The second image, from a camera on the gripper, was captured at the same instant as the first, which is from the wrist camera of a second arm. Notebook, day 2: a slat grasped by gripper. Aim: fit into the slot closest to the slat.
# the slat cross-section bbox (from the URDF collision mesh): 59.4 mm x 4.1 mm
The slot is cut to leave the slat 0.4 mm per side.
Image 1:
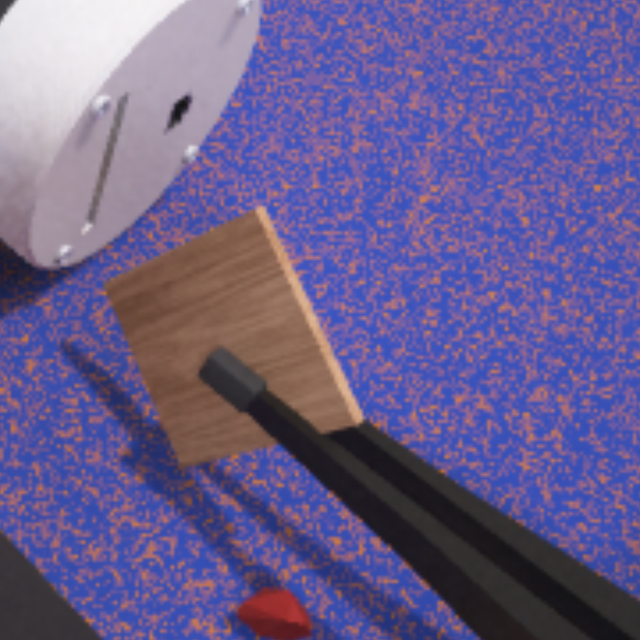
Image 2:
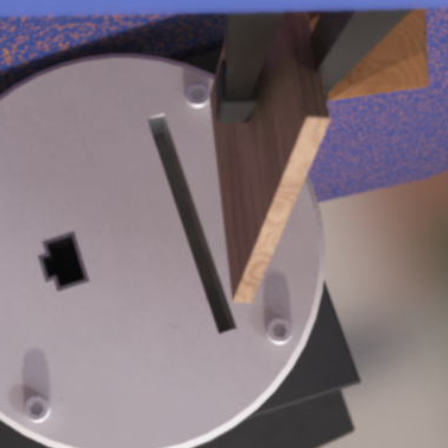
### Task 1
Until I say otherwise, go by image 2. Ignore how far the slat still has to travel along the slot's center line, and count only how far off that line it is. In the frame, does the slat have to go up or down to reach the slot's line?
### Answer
It has to go down in the frame.
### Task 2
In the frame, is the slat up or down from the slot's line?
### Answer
It's up from the line in the frame.
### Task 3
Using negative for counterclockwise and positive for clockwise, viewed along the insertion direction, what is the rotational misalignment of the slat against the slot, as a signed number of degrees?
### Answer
+17°
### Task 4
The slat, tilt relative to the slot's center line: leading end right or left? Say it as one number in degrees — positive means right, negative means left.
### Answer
-9
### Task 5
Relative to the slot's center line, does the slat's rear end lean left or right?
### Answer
right
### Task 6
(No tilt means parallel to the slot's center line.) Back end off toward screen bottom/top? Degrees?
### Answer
Toward screen top, 28°
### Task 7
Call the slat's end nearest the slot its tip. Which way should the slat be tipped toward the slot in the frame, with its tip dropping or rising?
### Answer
rising
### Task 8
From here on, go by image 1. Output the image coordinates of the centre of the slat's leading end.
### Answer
(176, 247)
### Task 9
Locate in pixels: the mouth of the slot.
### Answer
(105, 167)
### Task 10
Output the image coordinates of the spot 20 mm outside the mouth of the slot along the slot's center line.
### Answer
(157, 206)
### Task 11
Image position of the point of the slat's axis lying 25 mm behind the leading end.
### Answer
(214, 330)
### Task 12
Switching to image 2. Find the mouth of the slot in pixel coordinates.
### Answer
(190, 221)
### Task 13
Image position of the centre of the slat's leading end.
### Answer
(228, 191)
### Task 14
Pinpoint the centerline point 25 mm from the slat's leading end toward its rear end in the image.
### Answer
(253, 118)
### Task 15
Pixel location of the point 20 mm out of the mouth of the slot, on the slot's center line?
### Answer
(192, 209)
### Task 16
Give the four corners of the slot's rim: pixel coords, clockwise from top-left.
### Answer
(146, 118), (164, 113), (236, 328), (218, 333)
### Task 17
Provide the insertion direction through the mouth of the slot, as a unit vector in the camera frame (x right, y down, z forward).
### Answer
[0.06, 0.18, 0.98]
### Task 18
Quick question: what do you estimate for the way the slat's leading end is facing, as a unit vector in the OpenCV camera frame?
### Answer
[-0.10, 0.62, 0.78]
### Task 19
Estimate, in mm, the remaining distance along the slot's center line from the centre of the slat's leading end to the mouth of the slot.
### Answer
33.1 mm
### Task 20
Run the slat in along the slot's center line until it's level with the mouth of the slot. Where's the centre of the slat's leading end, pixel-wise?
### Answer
(220, 212)
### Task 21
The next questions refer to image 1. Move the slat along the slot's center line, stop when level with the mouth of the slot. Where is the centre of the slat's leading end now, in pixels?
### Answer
(87, 180)
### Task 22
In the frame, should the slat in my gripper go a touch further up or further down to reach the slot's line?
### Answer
up
